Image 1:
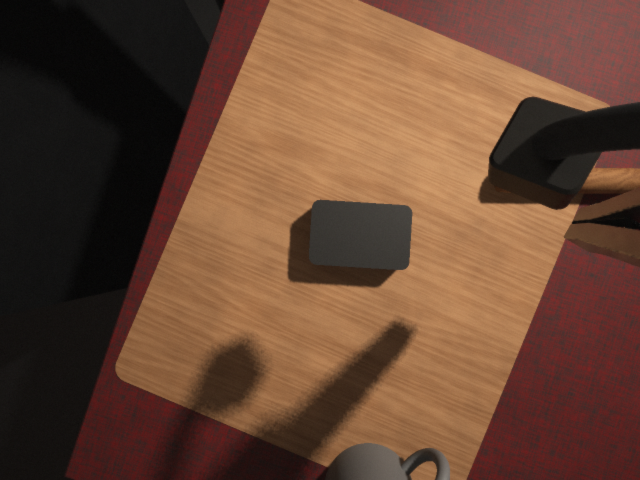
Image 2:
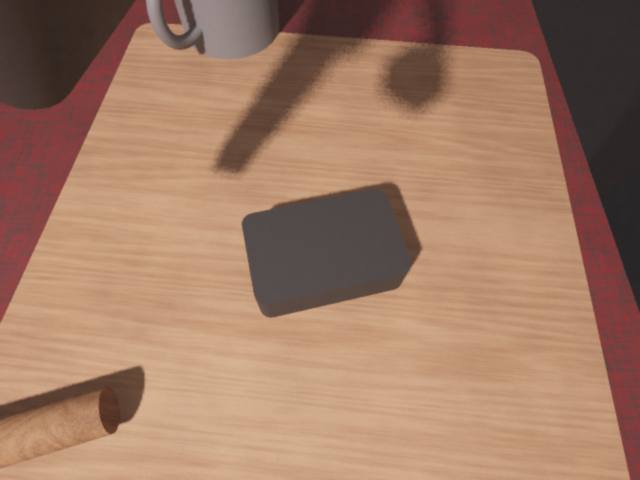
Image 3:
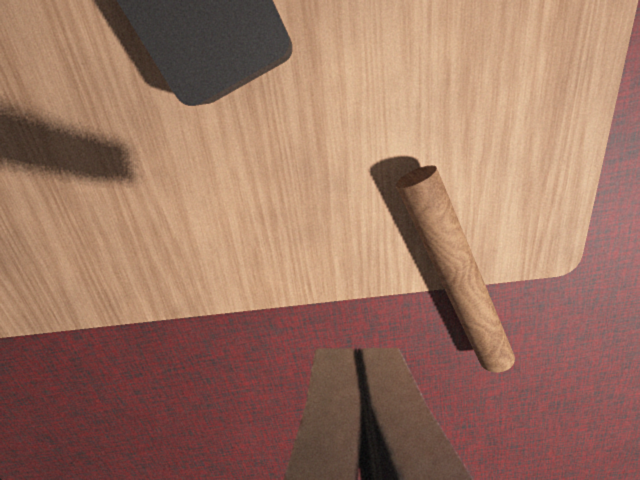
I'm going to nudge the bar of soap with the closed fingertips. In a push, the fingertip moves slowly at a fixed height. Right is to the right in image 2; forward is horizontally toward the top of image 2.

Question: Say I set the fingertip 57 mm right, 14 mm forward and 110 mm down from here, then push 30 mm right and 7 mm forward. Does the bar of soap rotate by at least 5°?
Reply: No
